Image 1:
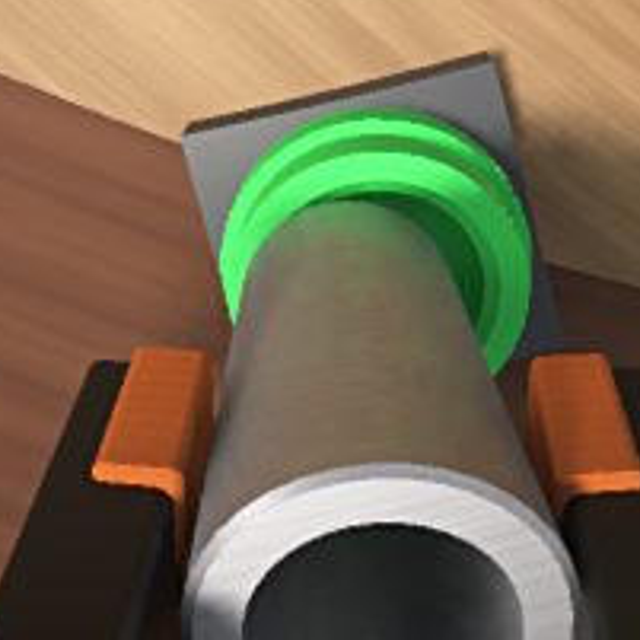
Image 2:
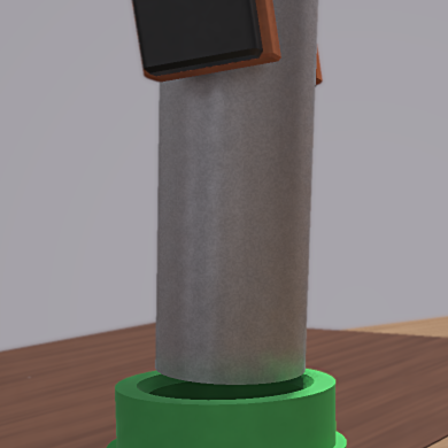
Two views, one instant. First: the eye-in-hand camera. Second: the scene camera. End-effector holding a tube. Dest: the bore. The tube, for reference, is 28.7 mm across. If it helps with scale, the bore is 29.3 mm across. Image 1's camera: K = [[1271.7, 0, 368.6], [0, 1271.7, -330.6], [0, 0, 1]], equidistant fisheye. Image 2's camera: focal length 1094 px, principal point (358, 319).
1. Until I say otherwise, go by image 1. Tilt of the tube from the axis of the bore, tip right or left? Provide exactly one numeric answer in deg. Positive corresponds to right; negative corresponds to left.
-1.8
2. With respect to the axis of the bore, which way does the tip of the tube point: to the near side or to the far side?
far side
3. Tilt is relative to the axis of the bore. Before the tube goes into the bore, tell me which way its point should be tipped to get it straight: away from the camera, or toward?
Toward
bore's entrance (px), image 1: (379, 293)
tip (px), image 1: (347, 300)
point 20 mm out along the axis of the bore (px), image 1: (383, 347)
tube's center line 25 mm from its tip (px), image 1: (353, 361)
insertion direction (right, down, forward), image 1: [-0.02, 0.14, 0.99]
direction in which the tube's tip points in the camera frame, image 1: [-0.05, 0.20, 0.98]
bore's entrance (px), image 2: (226, 382)
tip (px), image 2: (230, 367)
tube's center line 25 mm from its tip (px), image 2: (234, 238)
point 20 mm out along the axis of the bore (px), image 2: (224, 276)
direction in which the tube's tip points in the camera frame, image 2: [-0.04, 0.99, 0.16]
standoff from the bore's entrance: 2 mm
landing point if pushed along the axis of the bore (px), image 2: (230, 378)
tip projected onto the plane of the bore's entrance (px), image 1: (347, 296)
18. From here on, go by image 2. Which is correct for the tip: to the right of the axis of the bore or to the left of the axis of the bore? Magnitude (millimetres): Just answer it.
1 mm right
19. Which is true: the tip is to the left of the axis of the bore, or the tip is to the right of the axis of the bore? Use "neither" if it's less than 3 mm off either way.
neither
